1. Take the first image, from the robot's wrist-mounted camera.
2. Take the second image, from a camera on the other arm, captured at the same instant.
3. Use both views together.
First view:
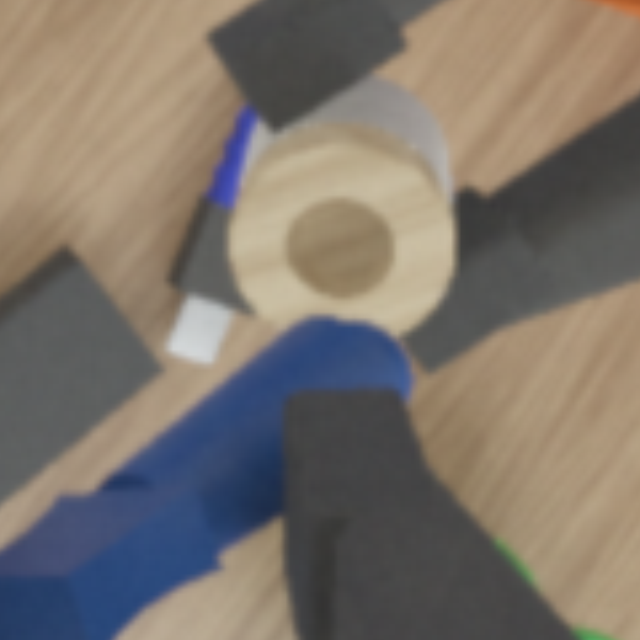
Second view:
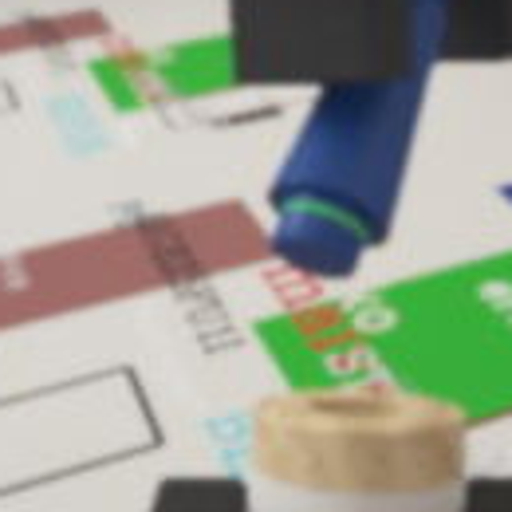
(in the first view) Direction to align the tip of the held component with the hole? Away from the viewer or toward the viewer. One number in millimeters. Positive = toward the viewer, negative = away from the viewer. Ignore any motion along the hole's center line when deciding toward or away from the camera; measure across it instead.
4.8

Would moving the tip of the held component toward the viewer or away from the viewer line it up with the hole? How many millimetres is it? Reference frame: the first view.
4.8 mm toward

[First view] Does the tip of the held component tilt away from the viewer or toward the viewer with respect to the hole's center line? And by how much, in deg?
0°

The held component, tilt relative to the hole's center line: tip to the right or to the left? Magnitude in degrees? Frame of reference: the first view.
30° right

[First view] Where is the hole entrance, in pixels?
(339, 248)

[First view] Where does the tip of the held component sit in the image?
(368, 366)

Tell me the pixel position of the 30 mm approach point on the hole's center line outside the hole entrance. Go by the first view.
(326, 391)

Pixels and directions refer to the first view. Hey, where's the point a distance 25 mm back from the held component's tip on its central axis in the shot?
(215, 475)

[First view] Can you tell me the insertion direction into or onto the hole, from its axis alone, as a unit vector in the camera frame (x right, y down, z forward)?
[0.14, -0.31, 0.94]

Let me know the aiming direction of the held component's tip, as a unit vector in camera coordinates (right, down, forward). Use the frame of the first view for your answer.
[0.62, -0.23, 0.75]

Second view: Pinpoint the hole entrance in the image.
(360, 407)

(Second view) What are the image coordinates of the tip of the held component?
(311, 259)

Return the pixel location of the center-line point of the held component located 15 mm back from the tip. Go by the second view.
(354, 146)

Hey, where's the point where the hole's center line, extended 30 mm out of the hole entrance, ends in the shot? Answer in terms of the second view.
(370, 137)

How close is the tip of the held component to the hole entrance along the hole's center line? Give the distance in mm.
16.2 mm

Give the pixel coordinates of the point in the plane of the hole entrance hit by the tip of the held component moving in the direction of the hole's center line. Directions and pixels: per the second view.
(306, 405)

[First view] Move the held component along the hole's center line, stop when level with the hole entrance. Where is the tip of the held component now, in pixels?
(371, 292)
